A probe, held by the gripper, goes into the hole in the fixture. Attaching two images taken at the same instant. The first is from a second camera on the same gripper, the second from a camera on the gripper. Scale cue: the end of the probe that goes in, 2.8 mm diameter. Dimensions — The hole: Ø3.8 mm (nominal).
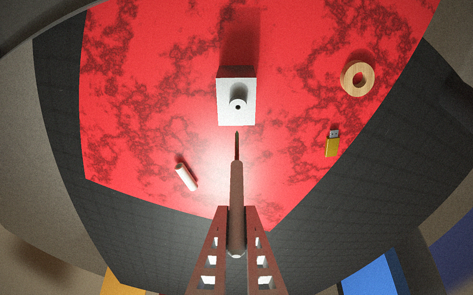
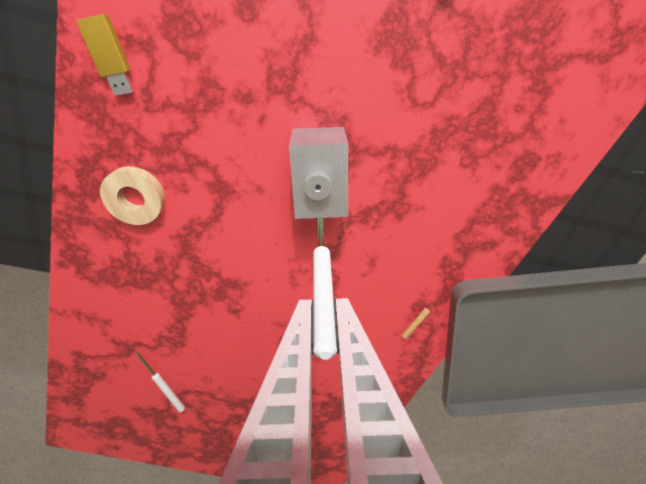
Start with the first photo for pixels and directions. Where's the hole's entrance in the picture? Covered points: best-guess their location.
(237, 107)
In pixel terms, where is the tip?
(237, 130)
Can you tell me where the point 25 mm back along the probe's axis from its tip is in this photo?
(236, 151)
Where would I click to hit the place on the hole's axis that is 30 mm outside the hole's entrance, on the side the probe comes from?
(238, 124)
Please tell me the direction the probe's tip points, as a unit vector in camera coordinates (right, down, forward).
[0.00, -0.61, 0.79]
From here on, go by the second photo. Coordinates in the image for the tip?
(320, 215)
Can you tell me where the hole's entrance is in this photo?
(317, 188)
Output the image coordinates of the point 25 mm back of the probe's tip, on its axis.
(321, 239)
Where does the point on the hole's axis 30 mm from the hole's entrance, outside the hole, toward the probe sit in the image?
(318, 209)
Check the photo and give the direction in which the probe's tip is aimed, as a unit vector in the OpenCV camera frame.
[-0.02, -0.51, 0.86]
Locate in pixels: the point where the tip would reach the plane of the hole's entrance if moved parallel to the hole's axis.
(319, 188)
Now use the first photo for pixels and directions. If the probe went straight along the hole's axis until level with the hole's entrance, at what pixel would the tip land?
(236, 107)
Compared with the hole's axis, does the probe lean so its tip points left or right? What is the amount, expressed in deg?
0 degrees
